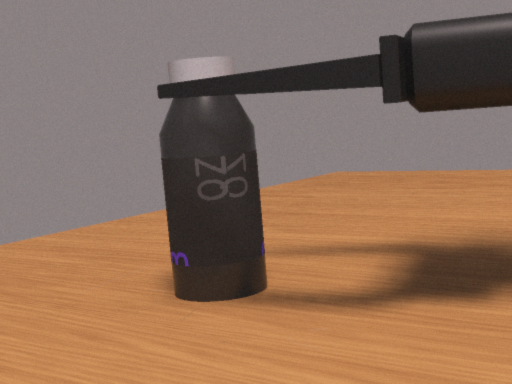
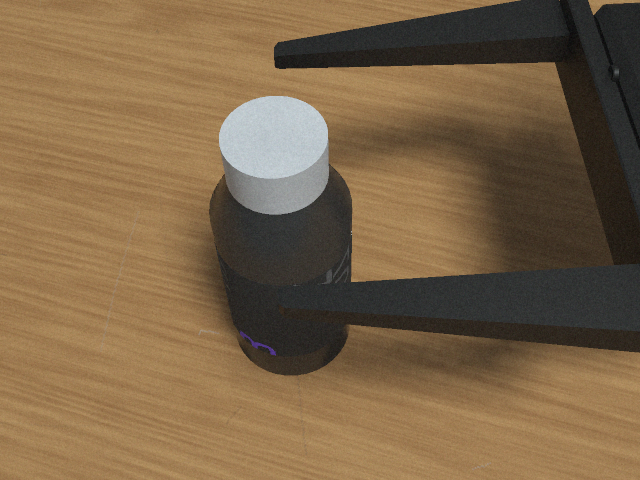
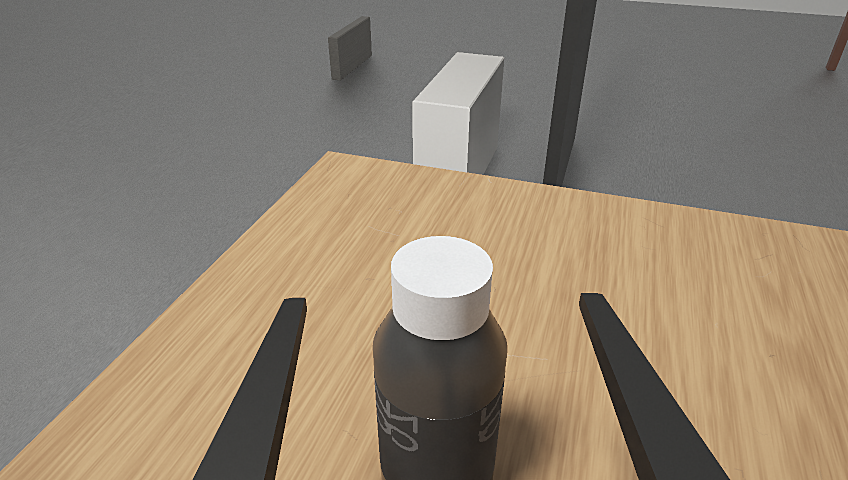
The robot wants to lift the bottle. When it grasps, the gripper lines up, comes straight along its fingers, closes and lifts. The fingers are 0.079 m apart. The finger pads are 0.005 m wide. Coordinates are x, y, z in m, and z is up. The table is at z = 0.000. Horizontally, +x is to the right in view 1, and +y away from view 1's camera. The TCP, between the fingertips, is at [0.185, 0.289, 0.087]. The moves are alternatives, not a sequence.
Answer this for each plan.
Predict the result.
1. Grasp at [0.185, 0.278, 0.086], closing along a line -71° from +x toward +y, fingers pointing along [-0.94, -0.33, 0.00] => It's held firmly, and lifts cleanly.
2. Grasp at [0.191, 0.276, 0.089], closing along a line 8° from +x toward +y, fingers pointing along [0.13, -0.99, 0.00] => It's held firmly, and lifts cleanly.
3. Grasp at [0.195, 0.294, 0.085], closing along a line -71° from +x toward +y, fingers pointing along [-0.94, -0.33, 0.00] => It slips out as the fingers close.
